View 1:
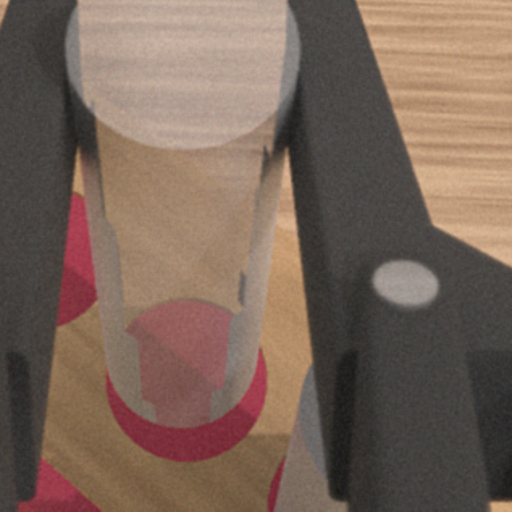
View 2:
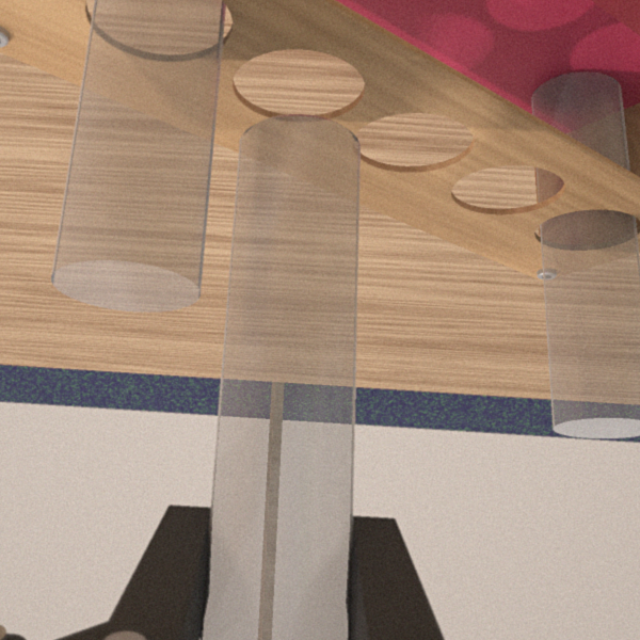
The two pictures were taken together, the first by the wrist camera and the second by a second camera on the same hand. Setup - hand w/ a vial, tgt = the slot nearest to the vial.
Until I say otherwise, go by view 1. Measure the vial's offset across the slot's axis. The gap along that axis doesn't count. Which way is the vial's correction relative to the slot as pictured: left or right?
Right
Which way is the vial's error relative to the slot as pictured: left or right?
Left
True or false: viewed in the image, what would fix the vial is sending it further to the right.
True
